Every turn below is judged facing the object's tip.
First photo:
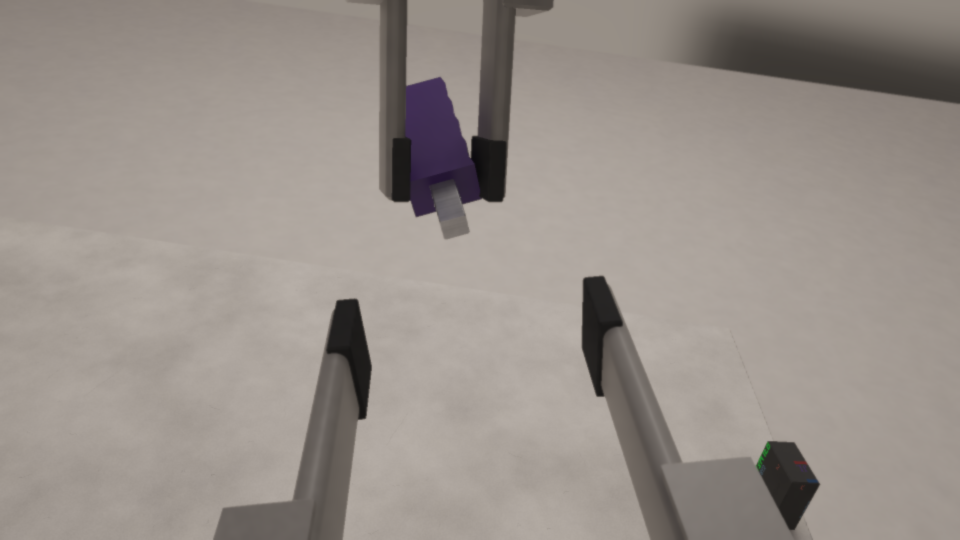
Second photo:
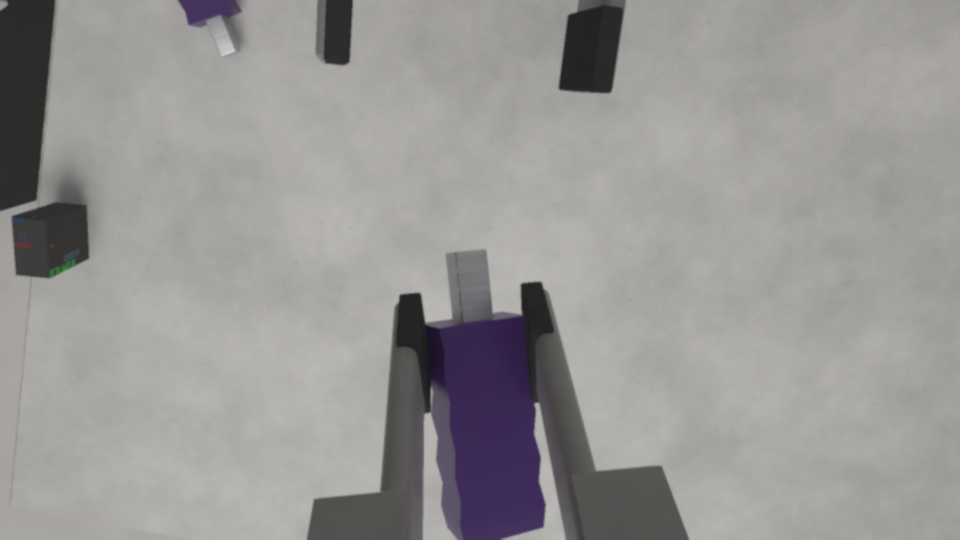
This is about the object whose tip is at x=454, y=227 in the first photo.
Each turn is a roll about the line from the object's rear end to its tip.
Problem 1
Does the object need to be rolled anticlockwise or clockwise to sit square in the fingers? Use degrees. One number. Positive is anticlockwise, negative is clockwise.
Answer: -20

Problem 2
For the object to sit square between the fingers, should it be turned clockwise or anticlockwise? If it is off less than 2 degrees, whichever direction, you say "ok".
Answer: clockwise
